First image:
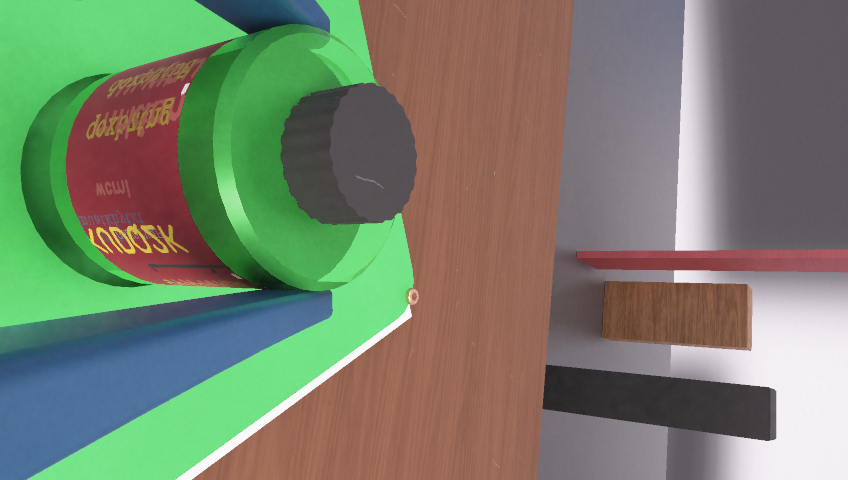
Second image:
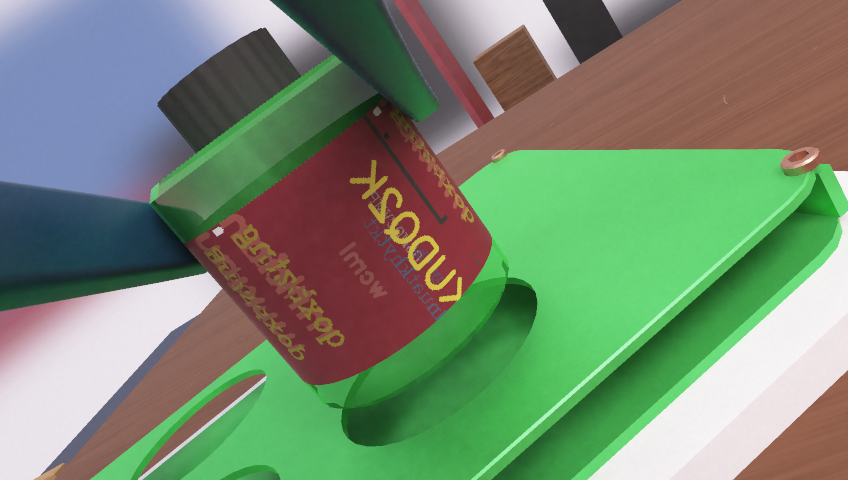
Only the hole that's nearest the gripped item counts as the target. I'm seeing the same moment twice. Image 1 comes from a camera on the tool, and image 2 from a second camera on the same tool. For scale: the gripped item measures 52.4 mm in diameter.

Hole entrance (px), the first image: (134, 181)
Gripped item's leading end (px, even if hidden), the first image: (155, 178)
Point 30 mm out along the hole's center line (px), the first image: (210, 172)
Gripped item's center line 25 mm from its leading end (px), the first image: (220, 171)
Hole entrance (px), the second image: (435, 353)
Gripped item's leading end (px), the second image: (415, 327)
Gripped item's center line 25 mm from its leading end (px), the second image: (349, 242)
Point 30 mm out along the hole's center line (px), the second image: (357, 253)
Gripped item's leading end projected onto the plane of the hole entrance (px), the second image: (434, 352)
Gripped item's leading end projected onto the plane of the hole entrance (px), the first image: (137, 180)

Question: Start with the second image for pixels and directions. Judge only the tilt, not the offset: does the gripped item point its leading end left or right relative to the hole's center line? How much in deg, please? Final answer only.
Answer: 0.0 deg
